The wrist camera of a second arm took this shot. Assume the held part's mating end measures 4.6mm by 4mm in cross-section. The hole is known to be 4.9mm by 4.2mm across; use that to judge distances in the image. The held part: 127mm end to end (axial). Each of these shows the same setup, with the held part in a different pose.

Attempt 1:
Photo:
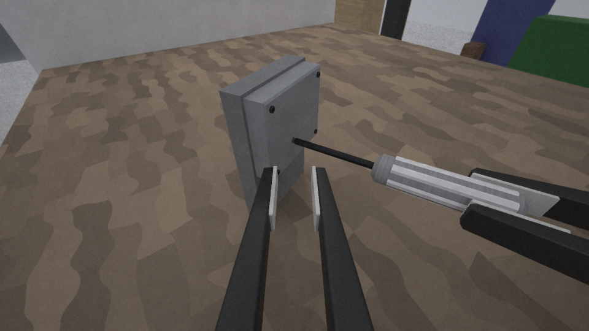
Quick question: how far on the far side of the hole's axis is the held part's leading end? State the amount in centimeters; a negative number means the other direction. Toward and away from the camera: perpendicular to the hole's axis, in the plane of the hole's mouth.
0.00

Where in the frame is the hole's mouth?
[293, 140]

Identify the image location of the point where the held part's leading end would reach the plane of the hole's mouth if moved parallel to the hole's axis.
[293, 140]

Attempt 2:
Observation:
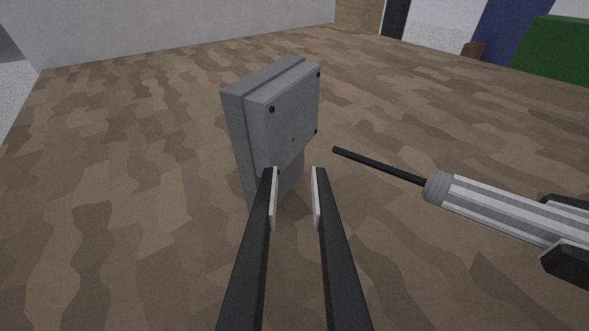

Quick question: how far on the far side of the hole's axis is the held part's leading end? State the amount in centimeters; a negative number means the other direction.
-0.26

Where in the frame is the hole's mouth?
[293, 140]

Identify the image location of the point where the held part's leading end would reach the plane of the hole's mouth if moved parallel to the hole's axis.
[292, 136]

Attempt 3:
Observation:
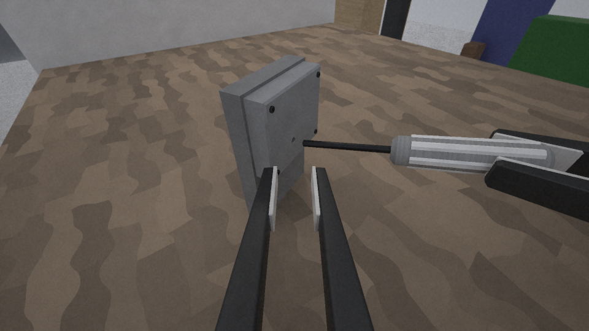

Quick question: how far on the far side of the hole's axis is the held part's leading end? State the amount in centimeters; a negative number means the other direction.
-0.15

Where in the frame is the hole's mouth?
[293, 140]

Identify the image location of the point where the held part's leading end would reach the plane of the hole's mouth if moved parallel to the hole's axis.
[292, 139]

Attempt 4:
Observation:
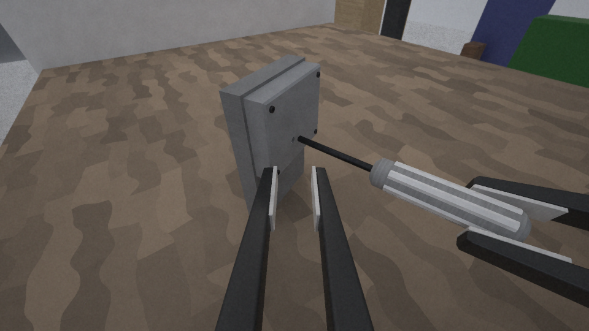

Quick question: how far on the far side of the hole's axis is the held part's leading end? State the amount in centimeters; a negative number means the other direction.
0.28

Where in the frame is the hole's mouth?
[293, 140]

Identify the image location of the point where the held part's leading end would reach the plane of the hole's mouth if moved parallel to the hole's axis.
[295, 137]

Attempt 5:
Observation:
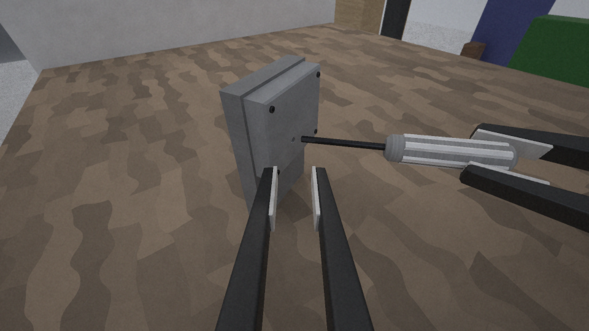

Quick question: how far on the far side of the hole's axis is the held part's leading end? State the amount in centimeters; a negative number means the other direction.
0.06

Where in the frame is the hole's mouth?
[293, 140]

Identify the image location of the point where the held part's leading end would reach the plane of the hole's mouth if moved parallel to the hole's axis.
[294, 136]
